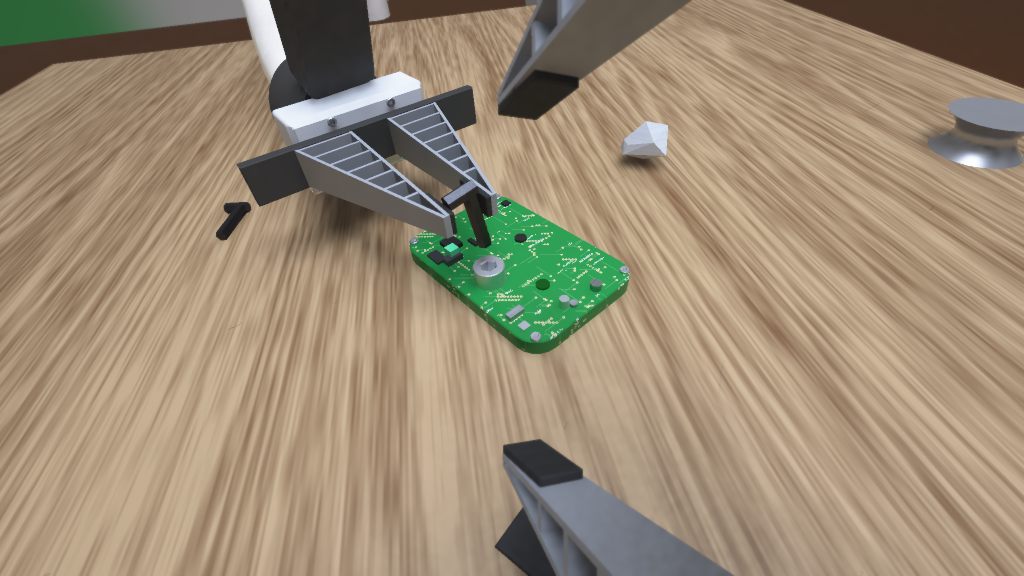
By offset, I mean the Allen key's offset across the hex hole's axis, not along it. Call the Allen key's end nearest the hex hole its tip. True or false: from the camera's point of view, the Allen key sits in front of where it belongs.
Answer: False
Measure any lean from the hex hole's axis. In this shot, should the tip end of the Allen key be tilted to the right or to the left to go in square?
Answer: It should be tilted to the left.
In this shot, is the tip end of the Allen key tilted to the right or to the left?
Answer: It's tilted to the right.
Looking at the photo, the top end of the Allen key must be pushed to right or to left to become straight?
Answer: right
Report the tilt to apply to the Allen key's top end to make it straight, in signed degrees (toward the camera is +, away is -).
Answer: -6°
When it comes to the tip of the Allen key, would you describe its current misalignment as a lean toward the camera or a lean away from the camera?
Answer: Away
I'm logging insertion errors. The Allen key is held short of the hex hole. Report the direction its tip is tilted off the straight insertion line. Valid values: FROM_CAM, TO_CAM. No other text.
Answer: FROM_CAM
